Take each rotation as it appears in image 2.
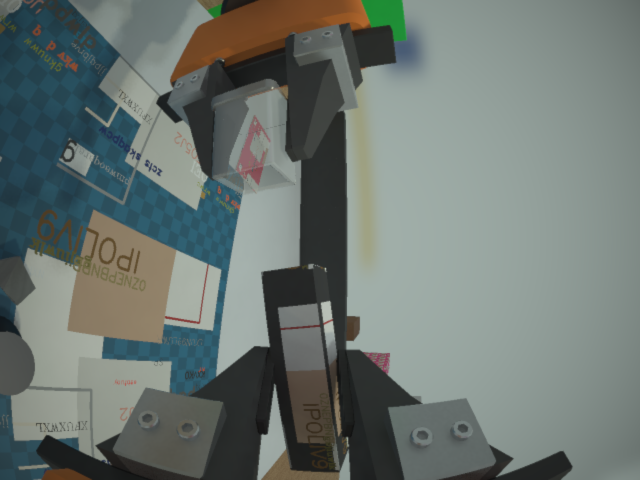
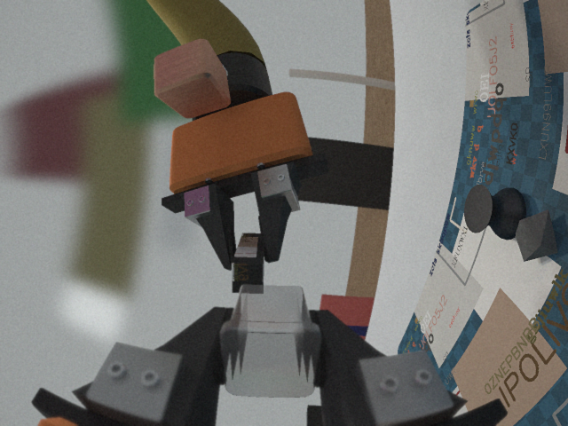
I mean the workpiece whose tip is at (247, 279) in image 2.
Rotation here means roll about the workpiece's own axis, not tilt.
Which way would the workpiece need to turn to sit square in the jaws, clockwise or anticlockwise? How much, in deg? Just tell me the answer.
17.2° anticlockwise

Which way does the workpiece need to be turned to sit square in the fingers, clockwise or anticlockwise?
anticlockwise
